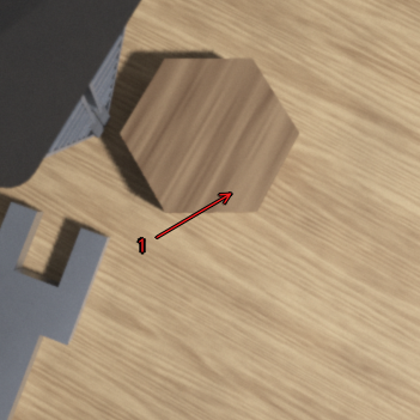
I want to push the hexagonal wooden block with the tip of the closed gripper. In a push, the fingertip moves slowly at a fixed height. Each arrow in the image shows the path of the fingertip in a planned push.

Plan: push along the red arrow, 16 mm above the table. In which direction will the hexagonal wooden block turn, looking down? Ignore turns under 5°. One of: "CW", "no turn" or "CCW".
CCW
